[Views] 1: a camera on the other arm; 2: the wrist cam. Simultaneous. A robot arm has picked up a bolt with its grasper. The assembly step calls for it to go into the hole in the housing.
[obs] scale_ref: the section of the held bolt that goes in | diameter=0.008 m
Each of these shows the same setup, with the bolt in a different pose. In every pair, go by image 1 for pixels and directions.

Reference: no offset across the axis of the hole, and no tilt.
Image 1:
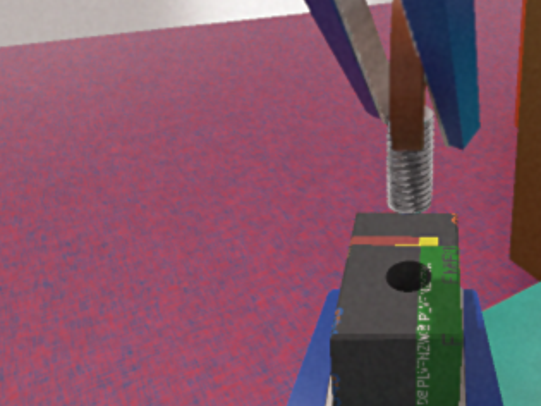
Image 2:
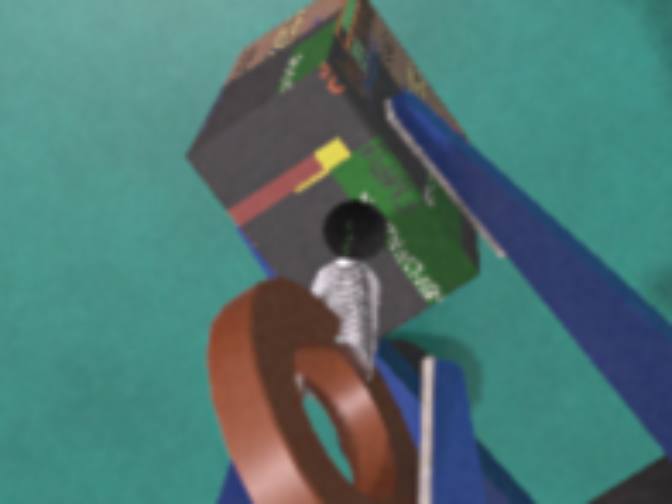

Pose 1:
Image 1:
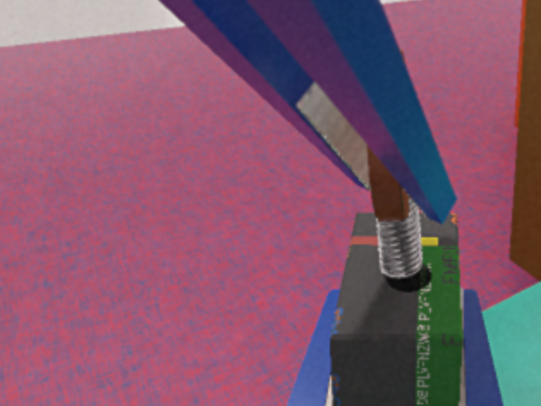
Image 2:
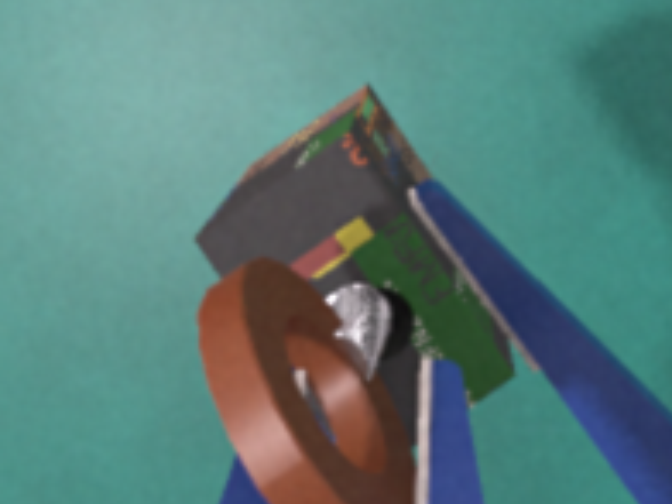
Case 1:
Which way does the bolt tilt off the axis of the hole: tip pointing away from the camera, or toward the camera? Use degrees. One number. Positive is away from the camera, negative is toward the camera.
-3
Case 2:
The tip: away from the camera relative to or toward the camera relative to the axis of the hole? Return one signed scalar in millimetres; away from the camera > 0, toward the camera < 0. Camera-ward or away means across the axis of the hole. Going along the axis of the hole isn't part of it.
2.2
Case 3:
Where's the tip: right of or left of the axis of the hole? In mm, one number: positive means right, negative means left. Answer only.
-1.4
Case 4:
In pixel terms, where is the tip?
x=401, y=266
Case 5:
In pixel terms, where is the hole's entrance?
x=408, y=275
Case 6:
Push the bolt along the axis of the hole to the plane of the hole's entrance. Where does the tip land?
x=401, y=268

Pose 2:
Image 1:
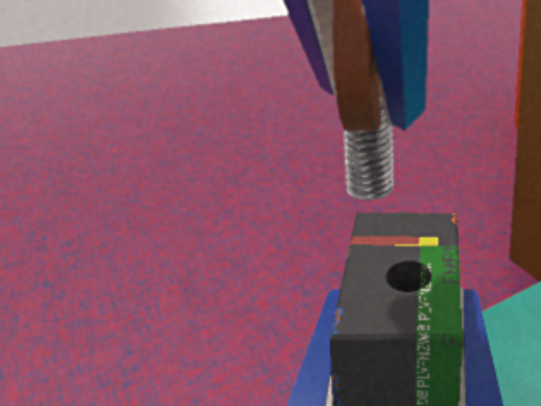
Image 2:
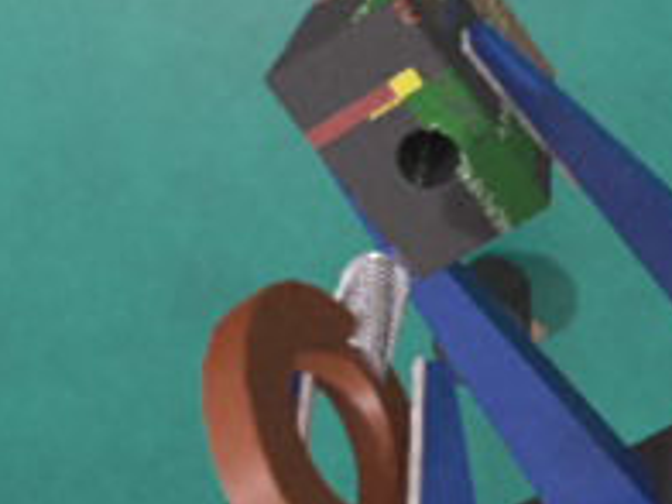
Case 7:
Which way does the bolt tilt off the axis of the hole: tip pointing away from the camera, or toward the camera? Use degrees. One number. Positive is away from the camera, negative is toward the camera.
-1
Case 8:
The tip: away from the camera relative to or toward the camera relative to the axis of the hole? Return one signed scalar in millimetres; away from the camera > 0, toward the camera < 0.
-2.4
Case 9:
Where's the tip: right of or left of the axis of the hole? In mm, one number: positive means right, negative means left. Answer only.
-6.7
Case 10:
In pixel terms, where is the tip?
x=370, y=188
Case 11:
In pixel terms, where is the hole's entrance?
x=408, y=275
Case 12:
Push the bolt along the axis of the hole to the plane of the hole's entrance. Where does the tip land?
x=371, y=286

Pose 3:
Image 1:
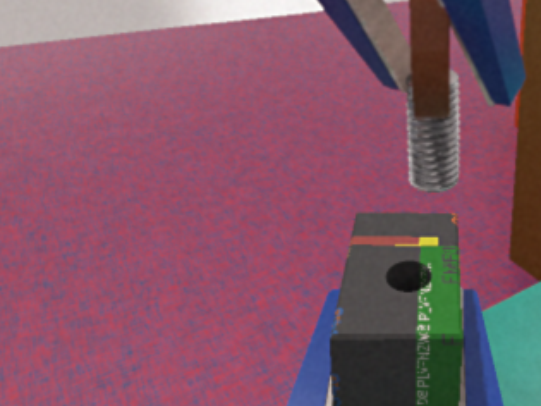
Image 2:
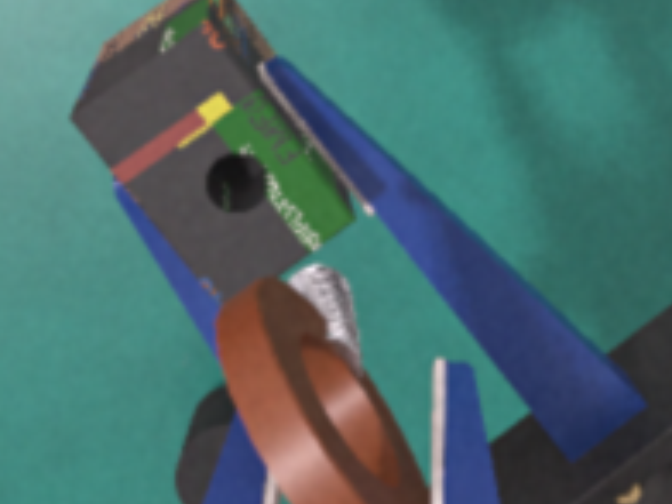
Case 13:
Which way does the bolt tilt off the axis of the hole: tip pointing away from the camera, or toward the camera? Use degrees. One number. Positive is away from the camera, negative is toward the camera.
1
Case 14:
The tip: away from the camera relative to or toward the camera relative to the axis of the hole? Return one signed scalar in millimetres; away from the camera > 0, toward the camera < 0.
-9.5
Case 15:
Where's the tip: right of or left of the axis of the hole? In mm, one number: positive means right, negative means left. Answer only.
4.0
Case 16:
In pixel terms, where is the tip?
x=434, y=179
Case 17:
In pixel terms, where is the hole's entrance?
x=408, y=275
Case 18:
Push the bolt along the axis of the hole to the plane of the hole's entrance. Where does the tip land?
x=430, y=313

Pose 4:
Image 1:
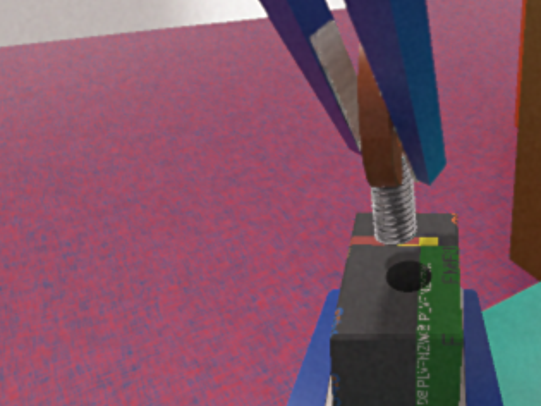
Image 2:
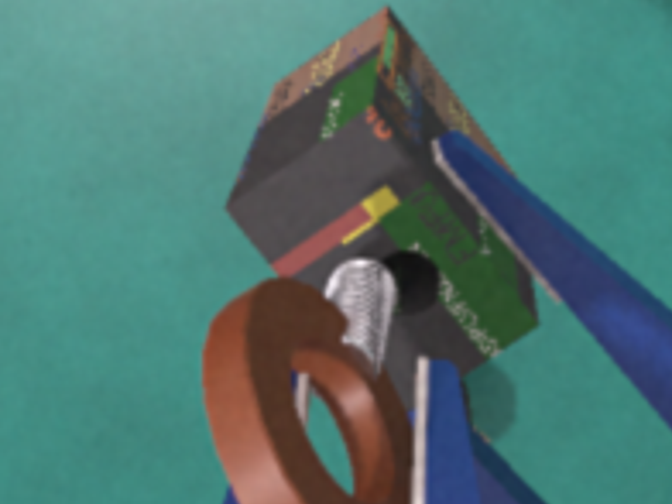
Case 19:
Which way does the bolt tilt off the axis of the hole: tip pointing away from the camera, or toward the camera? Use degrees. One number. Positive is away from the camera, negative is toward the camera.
-2
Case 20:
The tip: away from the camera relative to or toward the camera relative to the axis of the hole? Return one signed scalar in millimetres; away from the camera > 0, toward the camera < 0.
4.8
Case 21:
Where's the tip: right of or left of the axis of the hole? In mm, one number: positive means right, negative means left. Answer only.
-2.5
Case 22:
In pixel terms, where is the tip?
x=395, y=234
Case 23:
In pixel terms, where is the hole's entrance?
x=408, y=275
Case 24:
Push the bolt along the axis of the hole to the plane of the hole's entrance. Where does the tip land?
x=395, y=259

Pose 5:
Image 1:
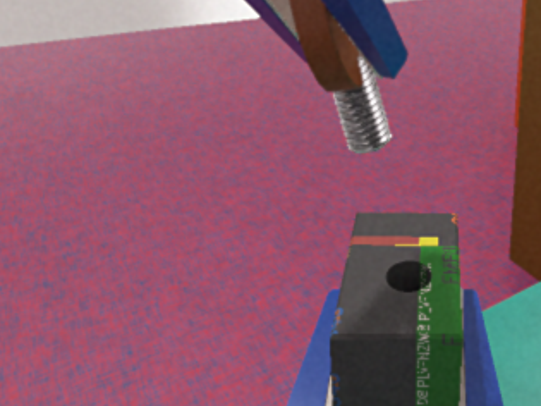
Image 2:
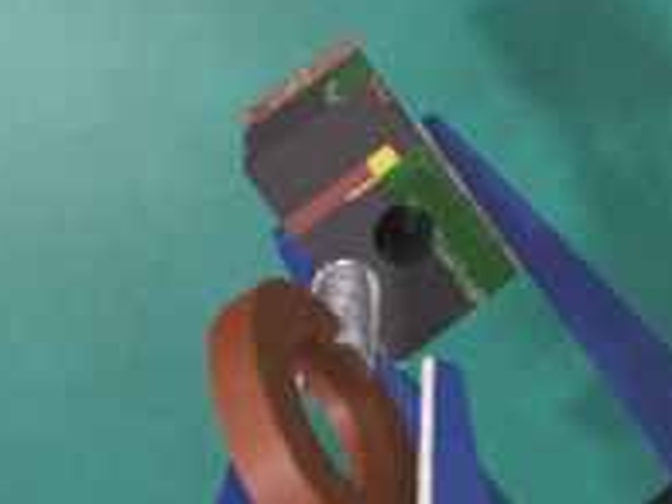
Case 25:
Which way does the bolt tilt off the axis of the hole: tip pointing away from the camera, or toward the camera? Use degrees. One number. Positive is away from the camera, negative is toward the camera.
2
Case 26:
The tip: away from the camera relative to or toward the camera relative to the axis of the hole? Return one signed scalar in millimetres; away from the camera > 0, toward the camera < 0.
6.7
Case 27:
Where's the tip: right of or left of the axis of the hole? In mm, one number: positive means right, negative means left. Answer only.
-7.0
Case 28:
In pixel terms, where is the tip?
x=370, y=142
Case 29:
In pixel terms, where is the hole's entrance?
x=408, y=275
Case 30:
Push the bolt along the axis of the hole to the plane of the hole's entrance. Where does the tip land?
x=371, y=253
